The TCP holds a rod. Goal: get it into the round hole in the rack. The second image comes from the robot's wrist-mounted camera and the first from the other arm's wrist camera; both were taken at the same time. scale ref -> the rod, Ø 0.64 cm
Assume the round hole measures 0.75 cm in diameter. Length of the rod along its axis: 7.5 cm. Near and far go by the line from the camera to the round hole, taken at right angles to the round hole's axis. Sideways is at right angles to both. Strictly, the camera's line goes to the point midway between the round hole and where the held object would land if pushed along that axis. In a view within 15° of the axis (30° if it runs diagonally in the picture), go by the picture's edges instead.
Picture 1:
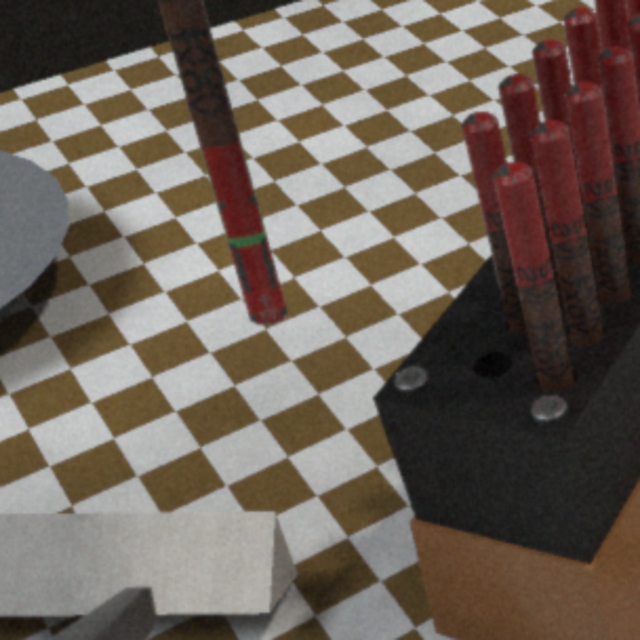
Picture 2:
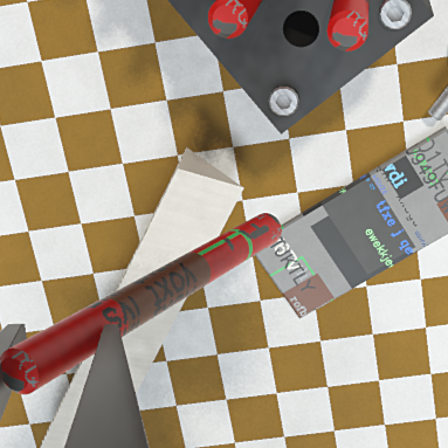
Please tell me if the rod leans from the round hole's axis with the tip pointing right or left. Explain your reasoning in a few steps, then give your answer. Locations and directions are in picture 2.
Tip at [268, 227]
50 mm back along its center line: [126, 309]
If it were straight, that would be at [233, 363]
The difference has a component of 118.9 px left
At about 6.73 px/mm, that's 118.9 / 6.73 = 17.7 mm
Its tail end leans asin(17.7 / 50) = 21° that way, so its tip points right
=> right

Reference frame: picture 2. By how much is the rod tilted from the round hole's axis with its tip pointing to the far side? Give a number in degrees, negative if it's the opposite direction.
+2

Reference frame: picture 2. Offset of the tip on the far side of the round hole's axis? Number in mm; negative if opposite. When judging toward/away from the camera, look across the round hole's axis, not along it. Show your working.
Picture 2: tip at [268, 227], round hole at [301, 28]
Picture 1: tip at [270, 321], round hole at [492, 365]
Let g be the gap along the axis, d the offset away from picture 2's camera, and s the offset to the right in picture 2
s ≈ 5.0 mm
In picture 2 it looks 37.8 mm out along the axis: 0.21 g + 0.98 d - 0.06 s = 37.8
In picture 1 it looks 15.8 mm out along the axis: 0.79 g + 0.03 d - 0.62 s = 15.8
Solving: g = 22.6 mm, d = 34.0 mm
=> +34.0

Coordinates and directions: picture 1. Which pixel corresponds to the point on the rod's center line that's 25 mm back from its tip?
[228, 172]

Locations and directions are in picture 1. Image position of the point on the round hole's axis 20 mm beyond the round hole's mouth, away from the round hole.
[469, 277]

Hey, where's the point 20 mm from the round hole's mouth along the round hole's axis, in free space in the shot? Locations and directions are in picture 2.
[293, 51]

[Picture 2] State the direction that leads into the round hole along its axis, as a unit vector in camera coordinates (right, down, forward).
[0.12, -0.42, 0.90]

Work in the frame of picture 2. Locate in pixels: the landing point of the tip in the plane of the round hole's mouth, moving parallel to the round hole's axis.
[279, 185]

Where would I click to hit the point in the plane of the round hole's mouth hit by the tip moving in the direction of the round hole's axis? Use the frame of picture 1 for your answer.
[311, 420]
